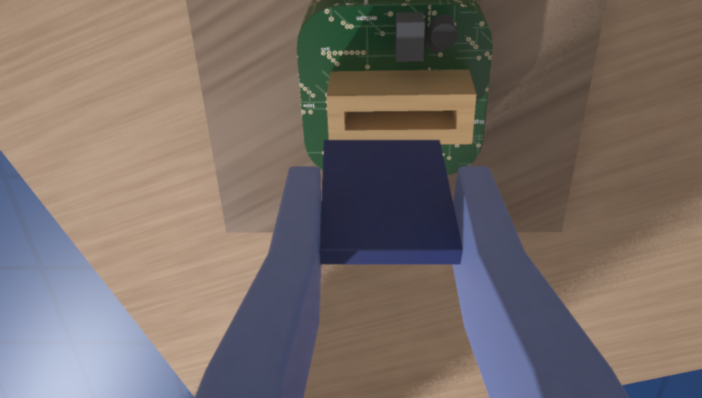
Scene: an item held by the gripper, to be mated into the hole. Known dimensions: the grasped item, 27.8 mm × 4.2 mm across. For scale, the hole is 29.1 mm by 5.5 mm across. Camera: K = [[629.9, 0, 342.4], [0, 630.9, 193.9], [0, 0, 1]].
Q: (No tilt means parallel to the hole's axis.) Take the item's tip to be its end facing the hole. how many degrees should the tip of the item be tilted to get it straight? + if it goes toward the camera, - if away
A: -6°

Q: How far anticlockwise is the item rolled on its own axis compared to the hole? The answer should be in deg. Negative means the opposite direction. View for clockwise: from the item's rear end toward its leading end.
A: -2

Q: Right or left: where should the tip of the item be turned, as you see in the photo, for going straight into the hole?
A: right

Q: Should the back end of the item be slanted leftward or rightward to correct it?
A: It should be slanted leftward.

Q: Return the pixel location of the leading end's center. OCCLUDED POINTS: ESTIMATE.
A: [381, 146]

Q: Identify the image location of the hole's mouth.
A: [400, 120]

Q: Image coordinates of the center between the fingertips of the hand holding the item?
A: [387, 206]

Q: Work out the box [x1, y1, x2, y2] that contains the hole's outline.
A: [344, 110, 457, 130]

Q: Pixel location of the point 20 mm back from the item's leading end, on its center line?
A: [385, 199]

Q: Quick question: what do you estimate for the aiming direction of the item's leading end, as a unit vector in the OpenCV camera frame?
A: [0.00, -0.64, 0.77]

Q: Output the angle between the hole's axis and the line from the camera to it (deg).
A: 27

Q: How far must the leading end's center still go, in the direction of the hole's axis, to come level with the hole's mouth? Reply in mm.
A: 13.7 mm

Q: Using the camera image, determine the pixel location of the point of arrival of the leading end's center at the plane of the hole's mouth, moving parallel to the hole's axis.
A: [381, 120]
